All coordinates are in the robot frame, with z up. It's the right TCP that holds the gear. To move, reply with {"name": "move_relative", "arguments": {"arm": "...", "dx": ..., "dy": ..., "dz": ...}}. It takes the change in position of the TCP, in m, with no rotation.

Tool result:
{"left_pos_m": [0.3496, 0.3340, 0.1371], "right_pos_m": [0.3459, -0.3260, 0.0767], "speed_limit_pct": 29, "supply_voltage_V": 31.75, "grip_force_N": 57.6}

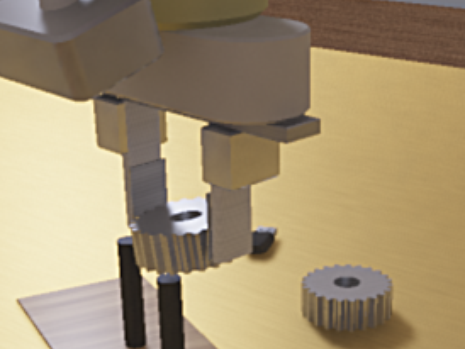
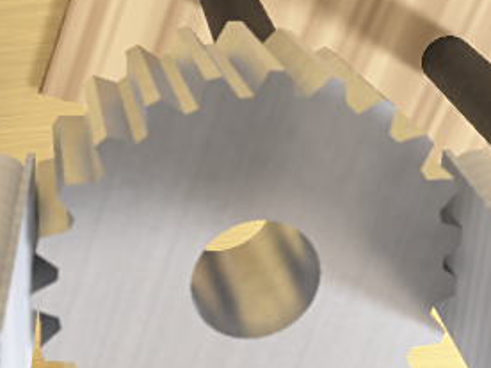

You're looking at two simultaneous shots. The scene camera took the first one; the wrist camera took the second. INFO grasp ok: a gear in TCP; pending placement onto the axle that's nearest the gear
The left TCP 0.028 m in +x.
{"name": "move_relative", "arguments": {"arm": "left", "dx": 0.0280, "dy": 0.0000, "dz": 0.0000}}
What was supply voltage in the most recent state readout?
31.75 V
